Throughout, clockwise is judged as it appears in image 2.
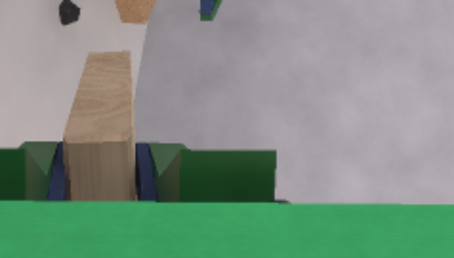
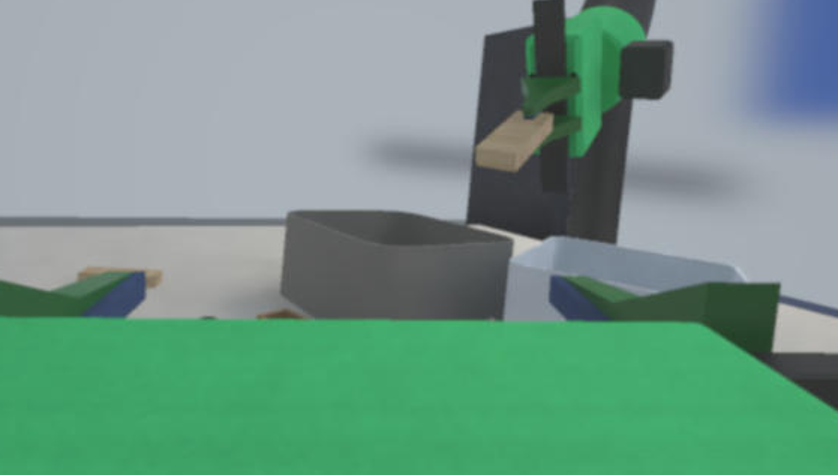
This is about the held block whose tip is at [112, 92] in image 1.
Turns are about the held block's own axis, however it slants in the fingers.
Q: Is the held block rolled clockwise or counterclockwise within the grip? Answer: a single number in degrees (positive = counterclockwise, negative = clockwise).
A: -4

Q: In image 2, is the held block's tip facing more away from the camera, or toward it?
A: Toward

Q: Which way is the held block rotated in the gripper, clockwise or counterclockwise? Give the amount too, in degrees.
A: 4° clockwise
